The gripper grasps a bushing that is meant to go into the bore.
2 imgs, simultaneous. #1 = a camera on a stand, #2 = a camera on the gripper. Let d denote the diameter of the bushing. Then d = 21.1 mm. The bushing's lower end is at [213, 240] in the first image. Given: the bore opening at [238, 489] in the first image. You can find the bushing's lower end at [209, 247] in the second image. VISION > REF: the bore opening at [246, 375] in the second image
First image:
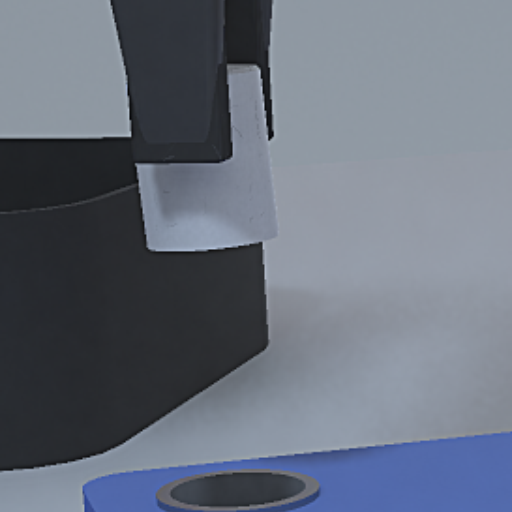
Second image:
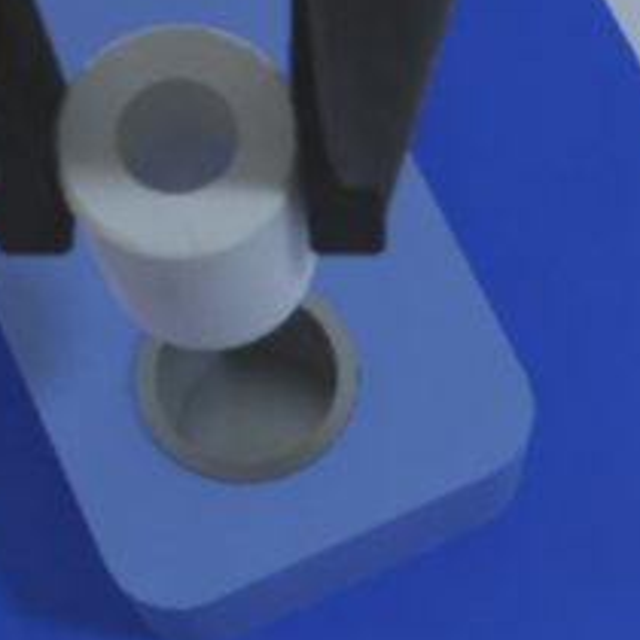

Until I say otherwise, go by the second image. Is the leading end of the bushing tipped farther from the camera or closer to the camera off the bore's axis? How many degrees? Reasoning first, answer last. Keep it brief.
If it were straight, the bushing would be seen about 24° from end-on
It's seen about 21° from end-on
Its top leans 24 - 21 = 3° closer to the camera, so its leading end points farther from the camera
=> Farther, 3°
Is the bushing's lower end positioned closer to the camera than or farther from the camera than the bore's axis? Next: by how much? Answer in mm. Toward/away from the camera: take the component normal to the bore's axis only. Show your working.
The second image: leading end at [209, 247], bore at [246, 375]
The first image: leading end at [213, 240], bore at [238, 489]
Let g be the gap along the axis, d the offset away from the second image's camera, and s the offset to the right in the second image
s ≈ -0.5 mm
In the second image it looks 13.1 mm out along the axis: 0.34 g + 0.94 d = 13.1
In the first image it looks 40.0 mm out along the axis: 0.97 g - 0.25 s = 40.0
Solving: g = 41.1 mm, d = -0.9 mm
=> Closer, 0.9 mm
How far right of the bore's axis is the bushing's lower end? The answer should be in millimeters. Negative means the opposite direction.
-0.5
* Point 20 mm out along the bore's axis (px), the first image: [229, 370]
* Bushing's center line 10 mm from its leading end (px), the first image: [205, 177]
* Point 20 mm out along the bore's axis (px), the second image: [231, 314]
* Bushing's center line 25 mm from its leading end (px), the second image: [179, 143]
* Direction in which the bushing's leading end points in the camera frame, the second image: [0.00, 0.20, 0.98]
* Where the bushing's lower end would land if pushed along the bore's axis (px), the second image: [244, 384]
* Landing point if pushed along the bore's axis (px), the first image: [231, 488]
